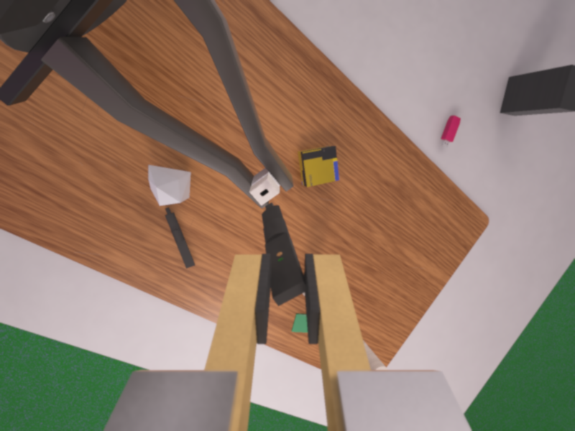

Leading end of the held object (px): x=269, y=205
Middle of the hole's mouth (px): x=264, y=192
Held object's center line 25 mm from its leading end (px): x=274, y=228
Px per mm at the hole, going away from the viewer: 2.0
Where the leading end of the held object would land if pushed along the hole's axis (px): x=270, y=200

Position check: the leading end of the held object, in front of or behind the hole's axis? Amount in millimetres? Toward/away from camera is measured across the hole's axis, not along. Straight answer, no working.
3.3 mm behind

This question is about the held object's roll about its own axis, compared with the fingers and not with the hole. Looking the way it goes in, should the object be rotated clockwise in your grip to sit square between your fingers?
Yes

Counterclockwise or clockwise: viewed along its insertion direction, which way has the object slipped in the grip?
It has slipped counterclockwise in the grip.

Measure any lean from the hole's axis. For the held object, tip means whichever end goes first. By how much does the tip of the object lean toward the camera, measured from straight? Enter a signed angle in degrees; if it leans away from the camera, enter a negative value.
-6°

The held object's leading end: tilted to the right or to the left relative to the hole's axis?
Left

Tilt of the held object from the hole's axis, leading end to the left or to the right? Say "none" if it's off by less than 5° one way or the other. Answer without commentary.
Left

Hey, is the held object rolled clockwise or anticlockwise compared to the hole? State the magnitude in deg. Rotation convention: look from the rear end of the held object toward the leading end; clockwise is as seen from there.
Hard to tell from this view: probably between 31° clockwise and 0°. I'd look again from closer, or from another side.
